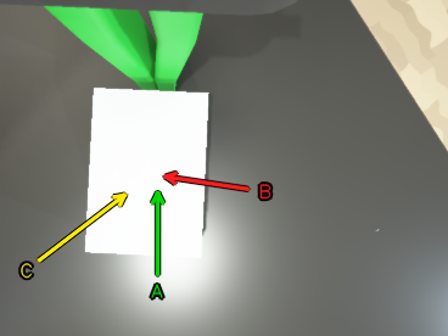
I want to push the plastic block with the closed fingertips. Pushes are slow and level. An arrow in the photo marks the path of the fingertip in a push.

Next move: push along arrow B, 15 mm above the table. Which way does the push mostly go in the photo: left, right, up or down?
left

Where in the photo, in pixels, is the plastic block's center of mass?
[153, 174]

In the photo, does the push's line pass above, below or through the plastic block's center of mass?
Through it

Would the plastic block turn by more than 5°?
No.
